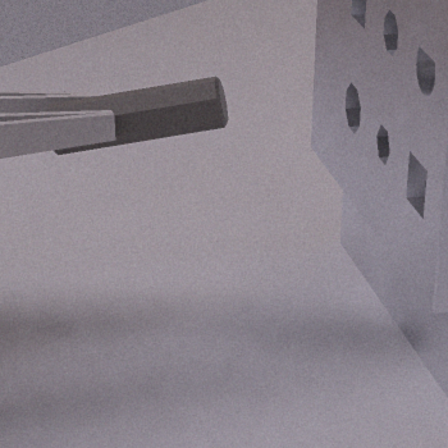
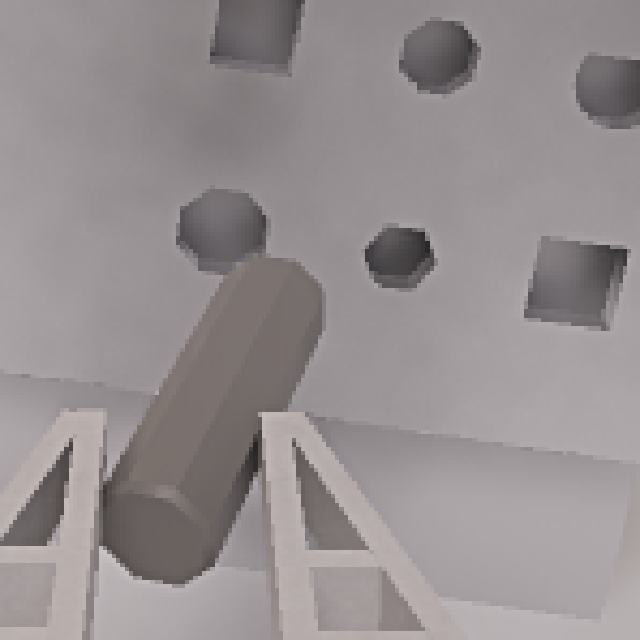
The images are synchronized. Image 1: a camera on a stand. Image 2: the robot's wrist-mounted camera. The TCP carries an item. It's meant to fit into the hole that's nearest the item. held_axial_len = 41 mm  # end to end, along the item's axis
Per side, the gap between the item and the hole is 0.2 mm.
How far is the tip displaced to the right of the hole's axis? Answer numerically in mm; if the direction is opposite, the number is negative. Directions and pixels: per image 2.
5.5
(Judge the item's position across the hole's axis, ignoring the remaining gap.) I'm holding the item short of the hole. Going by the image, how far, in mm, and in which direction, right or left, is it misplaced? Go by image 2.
5.5 mm, right
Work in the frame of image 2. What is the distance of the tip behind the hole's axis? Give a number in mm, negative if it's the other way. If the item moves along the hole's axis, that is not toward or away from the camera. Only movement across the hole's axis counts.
-4.2
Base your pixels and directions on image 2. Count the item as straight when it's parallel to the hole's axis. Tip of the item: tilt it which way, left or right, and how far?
19° to the left
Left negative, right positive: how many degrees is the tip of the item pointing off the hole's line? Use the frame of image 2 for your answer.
19°
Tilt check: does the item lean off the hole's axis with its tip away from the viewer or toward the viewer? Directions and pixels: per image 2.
toward
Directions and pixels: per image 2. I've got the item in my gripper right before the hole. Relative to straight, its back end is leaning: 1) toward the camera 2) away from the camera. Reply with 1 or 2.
2
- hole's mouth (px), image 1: [352, 108]
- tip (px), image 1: [223, 101]
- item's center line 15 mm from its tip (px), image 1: [159, 112]
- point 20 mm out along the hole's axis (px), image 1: [272, 113]
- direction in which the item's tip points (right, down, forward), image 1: [0.99, -0.16, -0.04]
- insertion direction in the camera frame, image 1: [0.94, -0.11, 0.32]
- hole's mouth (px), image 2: [223, 232]
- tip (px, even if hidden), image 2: [276, 297]
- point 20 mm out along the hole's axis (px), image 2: [226, 292]
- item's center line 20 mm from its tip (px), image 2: [221, 404]
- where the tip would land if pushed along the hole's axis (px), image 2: [263, 197]
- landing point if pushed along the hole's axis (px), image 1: [359, 93]
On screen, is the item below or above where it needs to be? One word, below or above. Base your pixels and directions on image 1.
above
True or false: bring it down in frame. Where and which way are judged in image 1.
True
